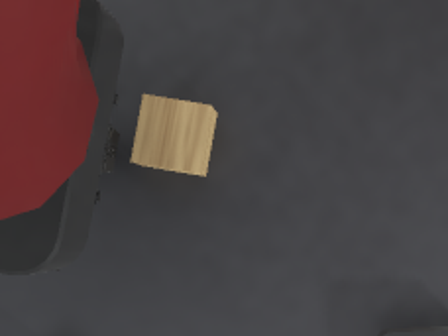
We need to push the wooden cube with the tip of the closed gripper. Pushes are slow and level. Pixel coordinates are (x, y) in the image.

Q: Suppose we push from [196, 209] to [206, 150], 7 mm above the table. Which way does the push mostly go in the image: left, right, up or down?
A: up

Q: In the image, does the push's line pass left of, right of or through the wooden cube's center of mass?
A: Right of it

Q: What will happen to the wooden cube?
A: It slides, and turns counterclockwise by about 50° (seen from above).
